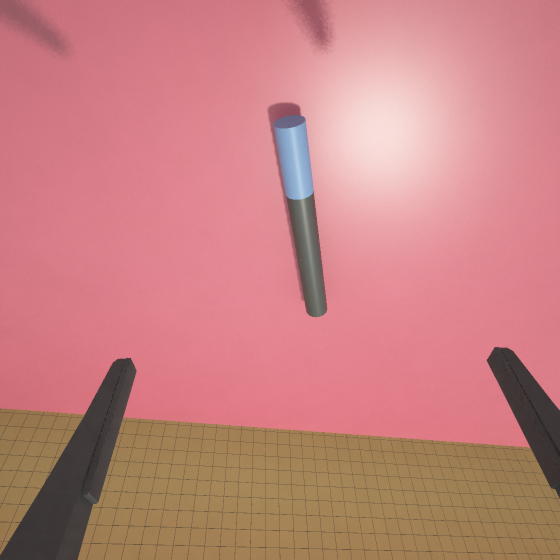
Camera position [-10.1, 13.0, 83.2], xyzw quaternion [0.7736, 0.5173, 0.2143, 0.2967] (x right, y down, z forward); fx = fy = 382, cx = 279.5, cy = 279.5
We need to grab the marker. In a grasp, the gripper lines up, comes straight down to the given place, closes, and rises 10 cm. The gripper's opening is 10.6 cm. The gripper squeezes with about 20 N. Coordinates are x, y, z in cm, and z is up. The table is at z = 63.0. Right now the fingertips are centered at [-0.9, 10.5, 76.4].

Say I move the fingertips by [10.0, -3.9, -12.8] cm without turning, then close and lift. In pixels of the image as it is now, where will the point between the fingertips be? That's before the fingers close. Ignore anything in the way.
[290, 299]

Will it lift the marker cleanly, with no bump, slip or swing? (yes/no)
yes

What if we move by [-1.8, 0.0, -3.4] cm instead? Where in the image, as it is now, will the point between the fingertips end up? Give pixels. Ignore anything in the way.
[286, 243]

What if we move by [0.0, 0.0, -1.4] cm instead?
[308, 322]

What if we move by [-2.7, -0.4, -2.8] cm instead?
[264, 238]

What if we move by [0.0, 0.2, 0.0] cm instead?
[319, 356]
